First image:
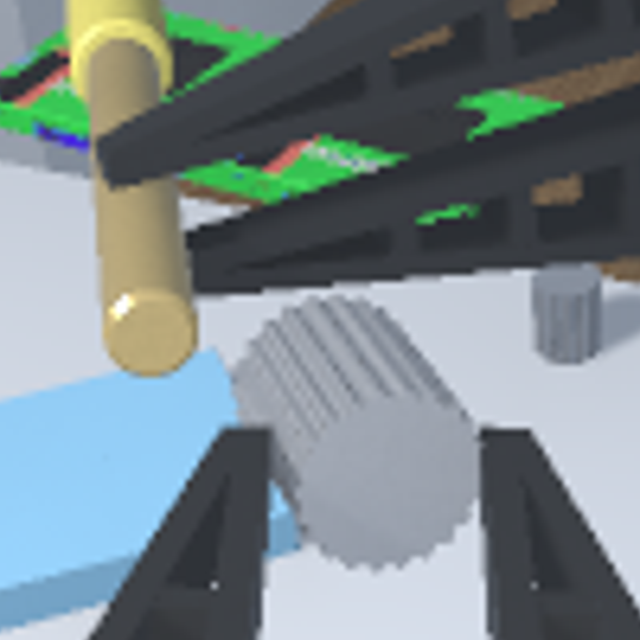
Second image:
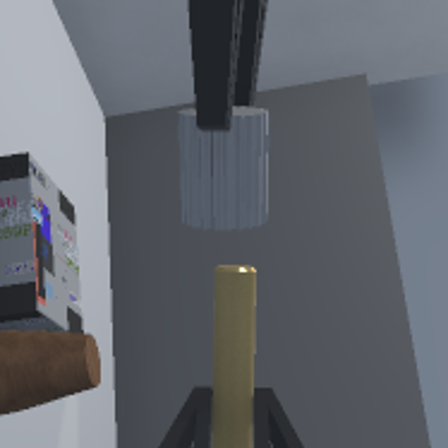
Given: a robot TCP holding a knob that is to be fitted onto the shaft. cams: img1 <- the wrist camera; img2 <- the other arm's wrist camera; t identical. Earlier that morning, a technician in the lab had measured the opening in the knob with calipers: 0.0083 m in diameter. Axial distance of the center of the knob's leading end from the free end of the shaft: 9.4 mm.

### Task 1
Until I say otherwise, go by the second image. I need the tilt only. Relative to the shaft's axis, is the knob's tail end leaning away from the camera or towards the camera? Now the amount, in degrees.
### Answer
Towards, 9.7 deg
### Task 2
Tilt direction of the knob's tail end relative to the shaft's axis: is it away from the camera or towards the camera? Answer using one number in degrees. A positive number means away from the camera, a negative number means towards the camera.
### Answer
-9.7
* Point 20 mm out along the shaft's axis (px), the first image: (164, 452)
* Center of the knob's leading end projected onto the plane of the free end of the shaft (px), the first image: (309, 329)
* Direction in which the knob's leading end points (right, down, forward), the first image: [-0.28, -0.42, 0.86]
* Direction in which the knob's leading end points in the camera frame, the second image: [0.01, 0.92, 0.39]
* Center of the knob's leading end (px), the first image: (322, 379)
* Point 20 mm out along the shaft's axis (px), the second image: (237, 156)
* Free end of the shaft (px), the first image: (151, 337)
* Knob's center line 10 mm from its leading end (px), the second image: (224, 160)
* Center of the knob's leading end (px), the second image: (224, 219)
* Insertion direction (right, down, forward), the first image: [-0.11, -0.44, 0.89]
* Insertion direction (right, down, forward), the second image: [-0.01, 0.97, 0.23]
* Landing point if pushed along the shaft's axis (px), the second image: (223, 275)
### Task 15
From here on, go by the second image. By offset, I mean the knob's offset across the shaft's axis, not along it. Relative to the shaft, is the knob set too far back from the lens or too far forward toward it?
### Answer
Too far forward toward the lens, 12.8 mm.
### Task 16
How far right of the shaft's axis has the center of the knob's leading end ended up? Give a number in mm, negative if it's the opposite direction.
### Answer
-2.1
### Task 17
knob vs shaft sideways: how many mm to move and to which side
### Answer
2.1 mm, right
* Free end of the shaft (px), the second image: (235, 266)
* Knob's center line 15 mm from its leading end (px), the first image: (380, 465)
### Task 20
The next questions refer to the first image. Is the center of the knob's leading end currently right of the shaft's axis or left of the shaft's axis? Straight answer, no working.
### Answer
Right
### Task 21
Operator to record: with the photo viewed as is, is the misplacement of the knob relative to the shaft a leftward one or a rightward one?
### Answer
Rightward
